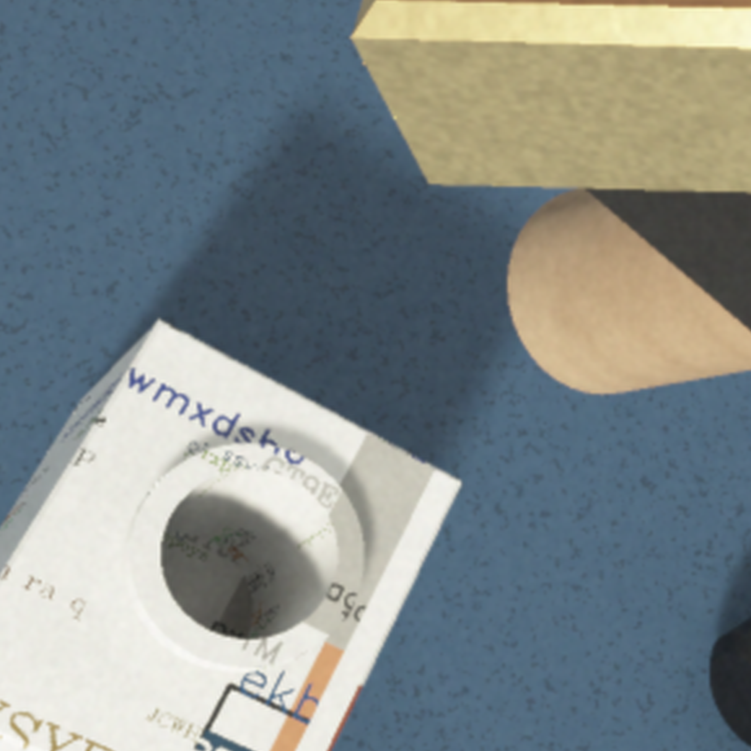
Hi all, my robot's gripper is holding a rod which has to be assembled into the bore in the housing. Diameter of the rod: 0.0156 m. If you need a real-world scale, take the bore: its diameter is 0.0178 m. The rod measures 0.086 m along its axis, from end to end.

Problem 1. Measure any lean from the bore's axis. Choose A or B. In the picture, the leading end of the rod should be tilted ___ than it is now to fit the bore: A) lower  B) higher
A
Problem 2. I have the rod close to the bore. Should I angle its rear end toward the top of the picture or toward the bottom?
Top
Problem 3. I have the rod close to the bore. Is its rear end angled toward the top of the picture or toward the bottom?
Bottom
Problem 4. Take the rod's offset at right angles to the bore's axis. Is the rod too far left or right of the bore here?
left
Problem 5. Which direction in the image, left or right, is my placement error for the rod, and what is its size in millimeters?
Left, 2.0 mm
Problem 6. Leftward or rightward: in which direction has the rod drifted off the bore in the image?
Leftward
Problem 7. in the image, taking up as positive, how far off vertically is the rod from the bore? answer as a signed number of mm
-0.9 mm
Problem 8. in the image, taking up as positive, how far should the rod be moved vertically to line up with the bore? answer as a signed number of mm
+0.9 mm
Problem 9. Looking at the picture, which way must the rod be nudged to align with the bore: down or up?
Up
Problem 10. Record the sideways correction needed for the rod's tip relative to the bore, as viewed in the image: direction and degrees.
Right, 9.5°
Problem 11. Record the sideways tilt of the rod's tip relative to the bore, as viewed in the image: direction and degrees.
Left, 9.5°
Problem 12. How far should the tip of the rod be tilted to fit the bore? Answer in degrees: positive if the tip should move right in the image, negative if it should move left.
+9.5°
